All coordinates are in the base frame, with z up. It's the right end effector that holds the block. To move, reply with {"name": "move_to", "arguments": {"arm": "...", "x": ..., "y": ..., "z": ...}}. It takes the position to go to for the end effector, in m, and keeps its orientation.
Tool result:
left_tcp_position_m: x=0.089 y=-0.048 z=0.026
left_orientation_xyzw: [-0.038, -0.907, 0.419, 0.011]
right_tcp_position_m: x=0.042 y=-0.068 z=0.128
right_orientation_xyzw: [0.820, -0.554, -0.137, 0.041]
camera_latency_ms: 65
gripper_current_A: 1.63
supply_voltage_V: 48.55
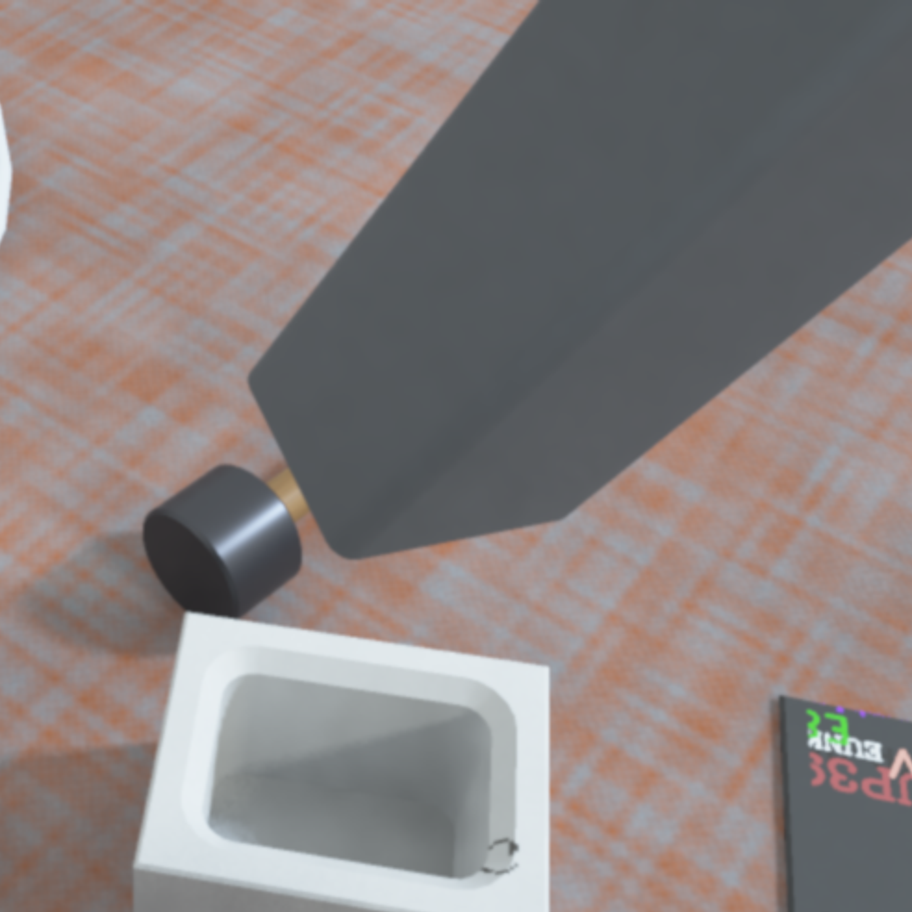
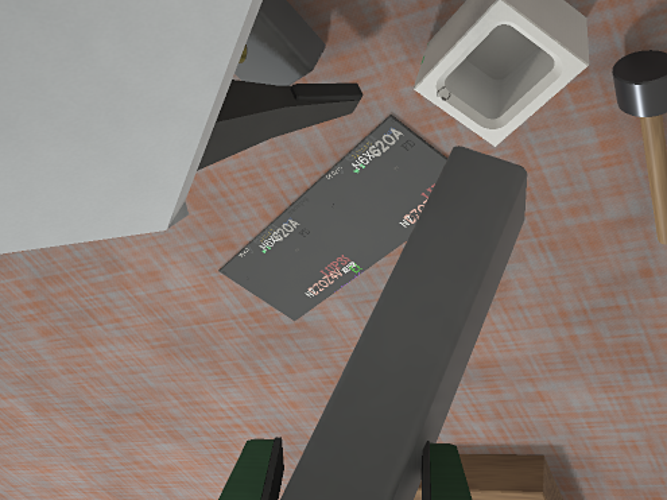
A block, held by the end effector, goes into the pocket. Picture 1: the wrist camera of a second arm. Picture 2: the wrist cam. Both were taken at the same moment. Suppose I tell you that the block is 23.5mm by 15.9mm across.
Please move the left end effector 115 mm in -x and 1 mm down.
{"name": "move_to", "arguments": {"arm": "left", "x": -0.026, "y": -0.048, "z": 0.025}}
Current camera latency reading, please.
65 ms
